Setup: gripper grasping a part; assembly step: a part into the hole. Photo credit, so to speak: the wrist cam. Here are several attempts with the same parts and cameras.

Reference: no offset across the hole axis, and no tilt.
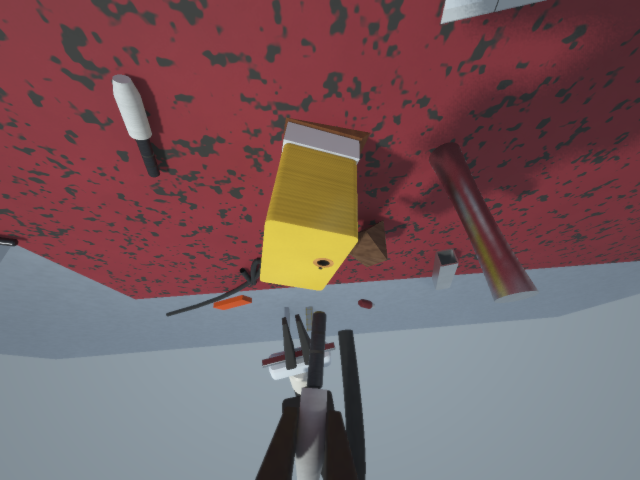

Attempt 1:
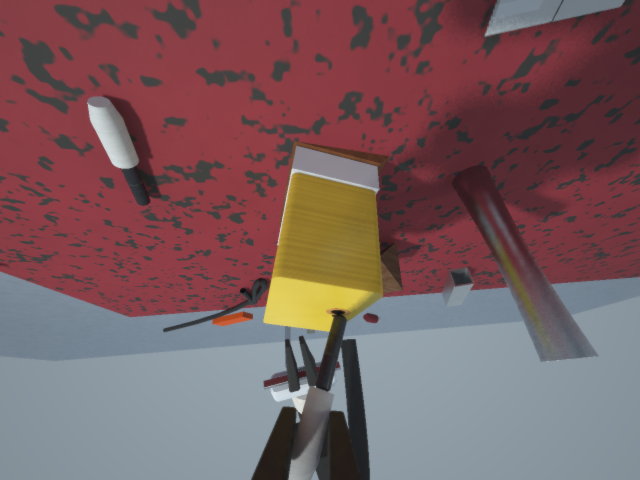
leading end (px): [340, 316]
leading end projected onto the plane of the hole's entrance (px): [340, 315]

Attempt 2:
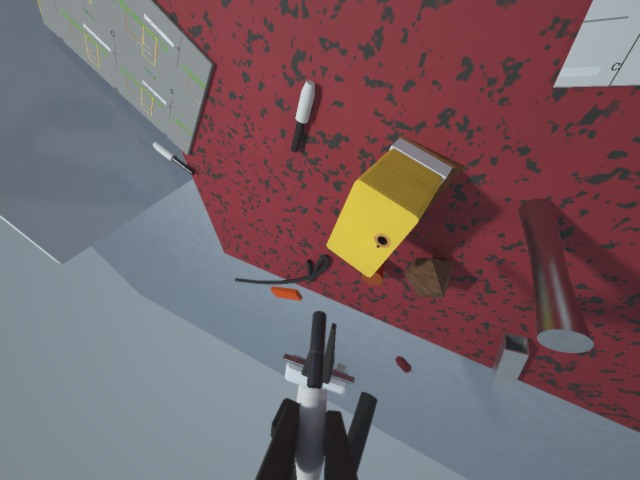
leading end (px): [319, 312]
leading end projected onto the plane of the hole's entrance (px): [377, 235]

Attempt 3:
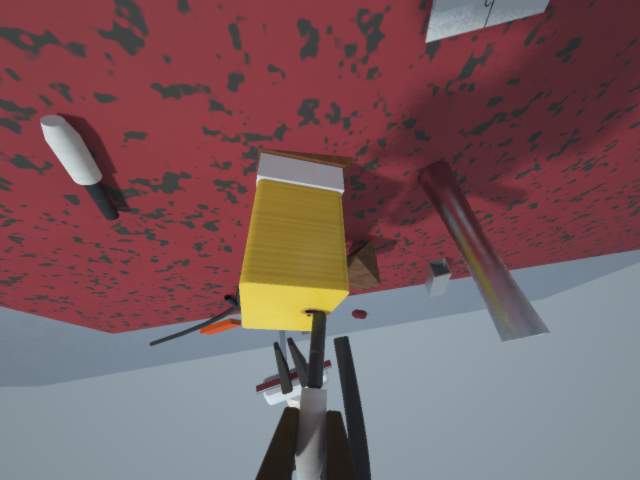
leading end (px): [319, 312]
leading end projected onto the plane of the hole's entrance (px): [319, 311]

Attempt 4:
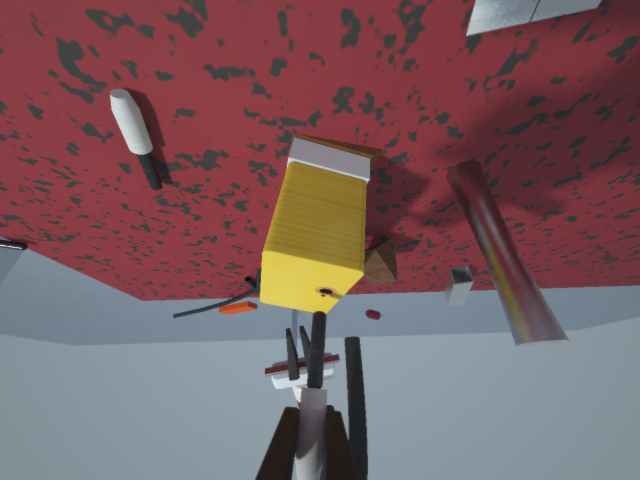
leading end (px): [319, 312]
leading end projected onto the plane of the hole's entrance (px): [322, 291]
